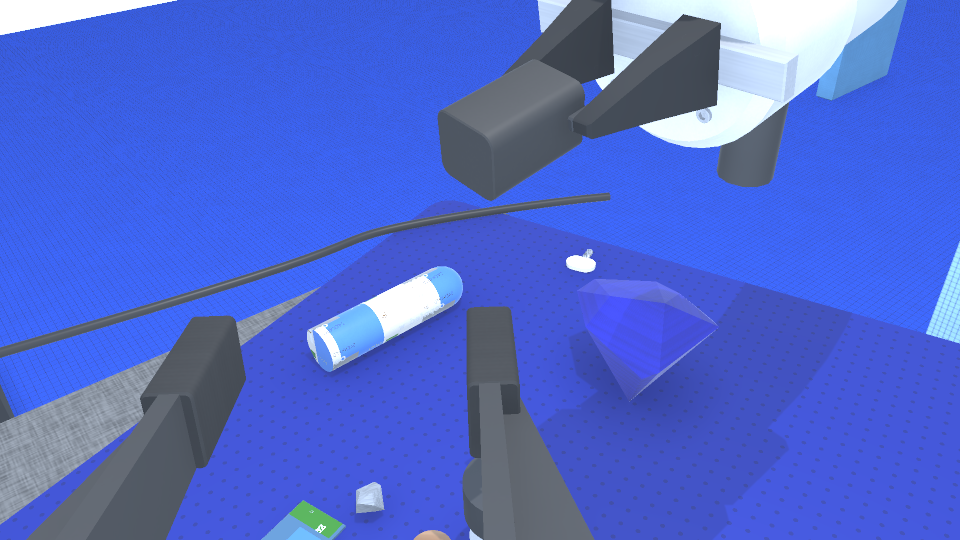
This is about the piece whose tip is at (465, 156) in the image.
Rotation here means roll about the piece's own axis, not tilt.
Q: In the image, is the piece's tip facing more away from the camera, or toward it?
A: Toward
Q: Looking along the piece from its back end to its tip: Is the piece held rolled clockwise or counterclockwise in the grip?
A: Counterclockwise
